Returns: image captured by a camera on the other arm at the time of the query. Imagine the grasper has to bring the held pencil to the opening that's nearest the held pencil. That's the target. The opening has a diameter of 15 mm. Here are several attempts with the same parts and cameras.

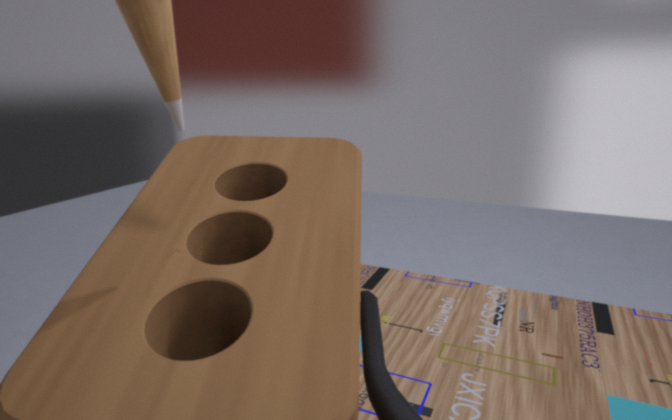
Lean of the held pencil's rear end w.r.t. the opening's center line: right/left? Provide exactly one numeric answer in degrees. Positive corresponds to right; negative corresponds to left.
-3.7
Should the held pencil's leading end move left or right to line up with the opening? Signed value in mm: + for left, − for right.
-4.1

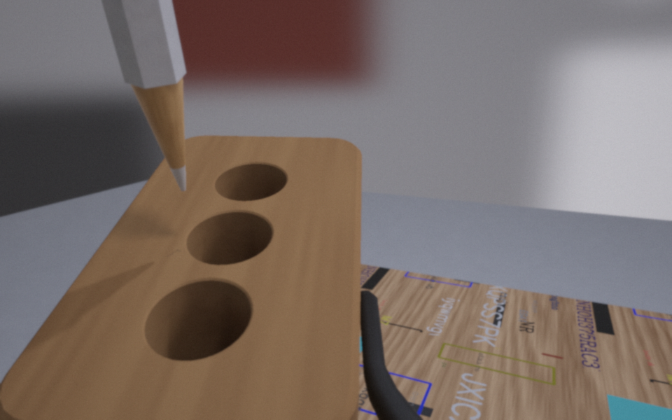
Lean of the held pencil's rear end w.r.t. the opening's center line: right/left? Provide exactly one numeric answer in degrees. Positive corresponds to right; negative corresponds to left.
-0.1
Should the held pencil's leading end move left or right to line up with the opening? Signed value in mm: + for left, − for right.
-5.9
